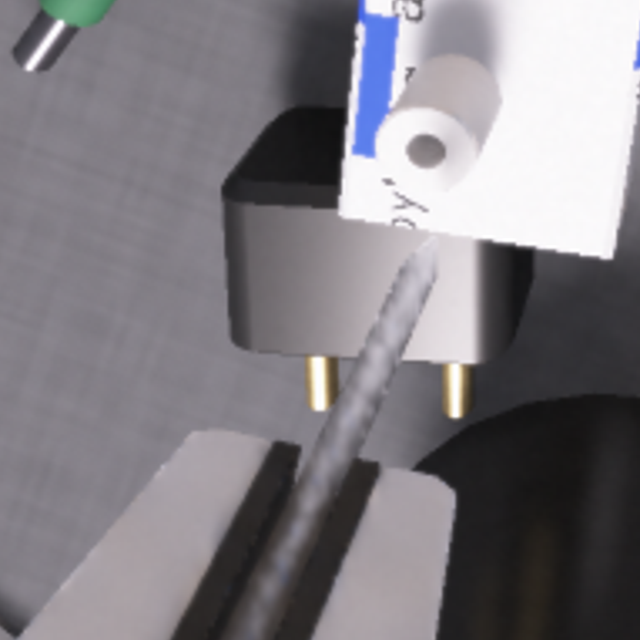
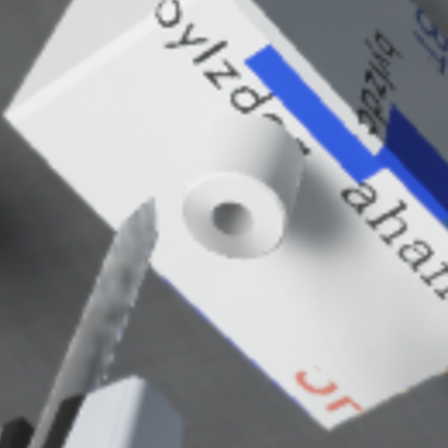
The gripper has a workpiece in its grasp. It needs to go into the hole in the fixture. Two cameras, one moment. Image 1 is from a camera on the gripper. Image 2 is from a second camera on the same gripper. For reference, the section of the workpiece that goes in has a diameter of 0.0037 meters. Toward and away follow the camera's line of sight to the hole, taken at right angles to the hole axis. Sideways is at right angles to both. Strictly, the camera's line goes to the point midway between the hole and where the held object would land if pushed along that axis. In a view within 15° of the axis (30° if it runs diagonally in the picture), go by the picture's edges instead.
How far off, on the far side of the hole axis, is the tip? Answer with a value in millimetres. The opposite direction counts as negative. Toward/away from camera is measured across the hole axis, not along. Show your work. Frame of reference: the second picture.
The second picture: tip at [152, 198], hole at [232, 218]
The first picture: tip at [435, 237], hole at [425, 151]
Let g be the gap along the axis, d the offset away from the second picture's camera, and s the offset to the right in the second picture
s ≈ -7.9 mm
In the second picture it looks 0.7 mm out along the axis: 0.63 g + 0.78 d + 0.03 s = 0.7
In the first picture it looks 7.1 mm out along the axis: 0.58 g - 0.62 d - 0.53 s = 7.1
Solving: g = 3.4 mm, d = -1.5 mm
=> -1.5

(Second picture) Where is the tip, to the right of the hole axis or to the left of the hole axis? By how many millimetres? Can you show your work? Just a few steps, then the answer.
Tip at [152, 198], hole at [232, 218]
Gap along the axis ≈ 3.4 mm
Pushed straight in, it lands at [160, 178]
Its miss has a component of 81.6 px left
Scale that way ≈ 10.36 px/mm
Offset = 81.6 / 10.36 = 7.9 mm
=> 7.9 mm left

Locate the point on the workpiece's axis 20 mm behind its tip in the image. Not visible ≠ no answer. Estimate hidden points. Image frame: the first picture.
[370, 376]

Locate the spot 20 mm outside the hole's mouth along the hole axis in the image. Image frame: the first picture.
[360, 275]

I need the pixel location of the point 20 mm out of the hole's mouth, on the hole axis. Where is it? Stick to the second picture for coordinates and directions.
[190, 353]

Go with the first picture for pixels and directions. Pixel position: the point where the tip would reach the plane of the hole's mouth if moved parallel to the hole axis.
[444, 217]
